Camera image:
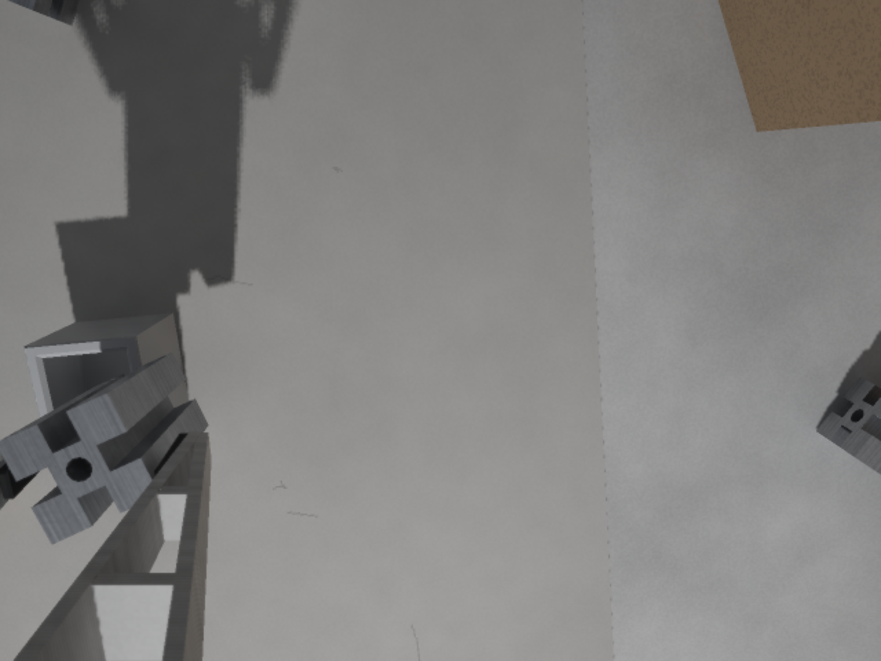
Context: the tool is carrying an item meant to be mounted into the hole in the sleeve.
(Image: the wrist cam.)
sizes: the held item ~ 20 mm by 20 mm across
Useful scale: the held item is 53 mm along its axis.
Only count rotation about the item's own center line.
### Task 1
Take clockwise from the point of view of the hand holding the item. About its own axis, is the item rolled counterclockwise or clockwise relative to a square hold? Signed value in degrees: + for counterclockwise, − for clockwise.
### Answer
24
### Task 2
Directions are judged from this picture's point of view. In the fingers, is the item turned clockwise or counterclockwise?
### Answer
counterclockwise
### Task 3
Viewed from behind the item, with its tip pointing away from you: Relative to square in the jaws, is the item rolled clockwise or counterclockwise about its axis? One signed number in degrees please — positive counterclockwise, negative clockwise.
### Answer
24
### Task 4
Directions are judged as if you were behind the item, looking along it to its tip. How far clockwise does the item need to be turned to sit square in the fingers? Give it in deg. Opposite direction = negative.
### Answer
24
